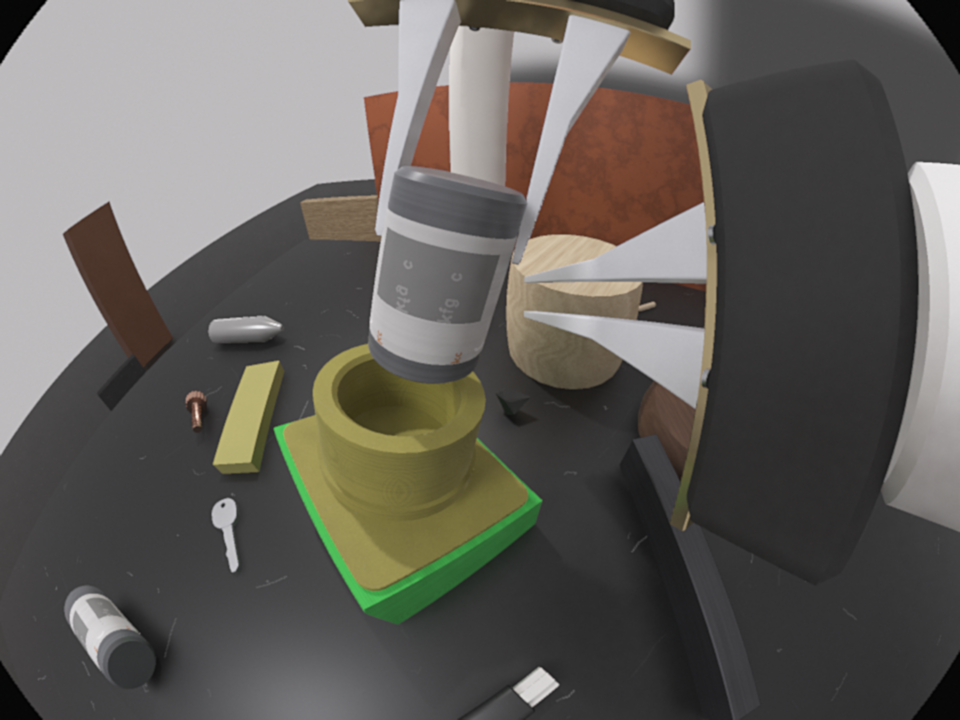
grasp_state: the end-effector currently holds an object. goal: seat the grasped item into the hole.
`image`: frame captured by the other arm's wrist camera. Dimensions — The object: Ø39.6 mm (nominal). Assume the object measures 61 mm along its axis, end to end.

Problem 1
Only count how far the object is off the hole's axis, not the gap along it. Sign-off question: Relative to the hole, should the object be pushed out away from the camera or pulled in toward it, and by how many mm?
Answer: In toward the camera, 3 mm

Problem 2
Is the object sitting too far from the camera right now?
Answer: Yes

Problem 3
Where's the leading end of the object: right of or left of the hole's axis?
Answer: Right

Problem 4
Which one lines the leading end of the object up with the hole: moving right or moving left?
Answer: Left

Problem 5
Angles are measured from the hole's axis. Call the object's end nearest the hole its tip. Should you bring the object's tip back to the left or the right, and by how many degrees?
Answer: The right, 4°

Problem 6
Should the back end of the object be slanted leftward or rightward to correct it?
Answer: It should be slanted leftward.

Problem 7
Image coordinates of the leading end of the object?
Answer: (422, 352)

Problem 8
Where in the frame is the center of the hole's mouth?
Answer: (399, 386)

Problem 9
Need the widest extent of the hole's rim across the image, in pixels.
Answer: 125

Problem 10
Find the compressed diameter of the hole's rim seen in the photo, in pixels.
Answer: 79

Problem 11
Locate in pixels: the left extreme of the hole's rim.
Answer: (338, 380)

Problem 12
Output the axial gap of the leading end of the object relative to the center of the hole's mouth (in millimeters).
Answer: 14

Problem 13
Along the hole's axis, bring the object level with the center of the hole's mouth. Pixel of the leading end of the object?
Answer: (419, 384)

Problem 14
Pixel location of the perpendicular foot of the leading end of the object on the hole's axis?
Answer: (402, 354)

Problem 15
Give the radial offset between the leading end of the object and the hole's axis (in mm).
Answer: 8
